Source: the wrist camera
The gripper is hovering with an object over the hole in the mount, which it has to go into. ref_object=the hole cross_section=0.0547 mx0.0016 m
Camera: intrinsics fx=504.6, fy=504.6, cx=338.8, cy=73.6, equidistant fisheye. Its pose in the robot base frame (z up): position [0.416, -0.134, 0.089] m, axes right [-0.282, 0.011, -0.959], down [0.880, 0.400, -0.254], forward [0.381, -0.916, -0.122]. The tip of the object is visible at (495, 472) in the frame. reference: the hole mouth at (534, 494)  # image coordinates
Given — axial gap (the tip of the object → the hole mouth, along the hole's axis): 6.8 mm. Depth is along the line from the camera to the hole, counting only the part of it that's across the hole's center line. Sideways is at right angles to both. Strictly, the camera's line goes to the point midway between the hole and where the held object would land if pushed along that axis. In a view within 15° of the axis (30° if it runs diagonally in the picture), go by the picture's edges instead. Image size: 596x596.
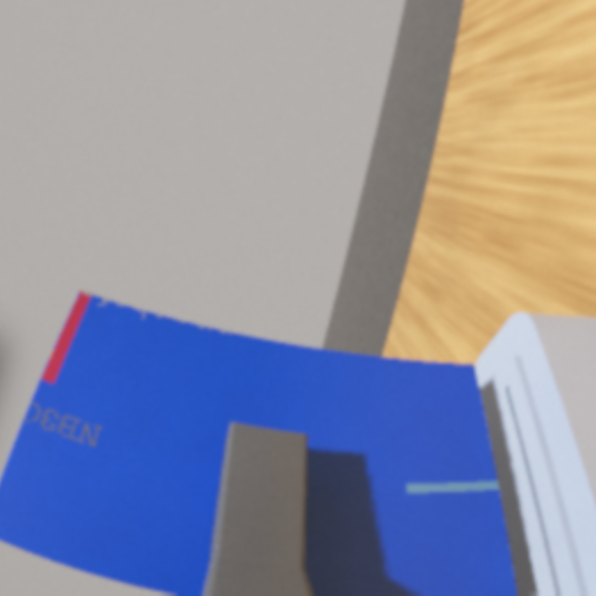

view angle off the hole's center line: 54.6°
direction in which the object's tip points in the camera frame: [0.96, 0.24, 0.12]
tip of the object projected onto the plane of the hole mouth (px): (524, 470)

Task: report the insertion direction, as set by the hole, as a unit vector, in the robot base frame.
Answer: [0.00, 0.00, -1.00]

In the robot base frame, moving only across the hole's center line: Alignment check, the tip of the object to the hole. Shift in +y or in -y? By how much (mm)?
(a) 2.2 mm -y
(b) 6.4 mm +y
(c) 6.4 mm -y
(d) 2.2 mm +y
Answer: b

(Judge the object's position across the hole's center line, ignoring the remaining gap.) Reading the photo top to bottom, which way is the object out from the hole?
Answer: Toward the top

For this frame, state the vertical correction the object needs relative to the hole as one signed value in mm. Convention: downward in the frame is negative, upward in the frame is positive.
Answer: -5.5 mm

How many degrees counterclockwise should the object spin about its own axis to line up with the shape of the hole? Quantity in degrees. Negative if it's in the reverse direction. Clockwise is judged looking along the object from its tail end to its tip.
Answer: +2.3

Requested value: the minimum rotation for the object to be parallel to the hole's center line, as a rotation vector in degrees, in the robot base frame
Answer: [0, -1, 0]

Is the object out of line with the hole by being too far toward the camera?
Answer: No

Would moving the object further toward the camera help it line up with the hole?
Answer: Yes
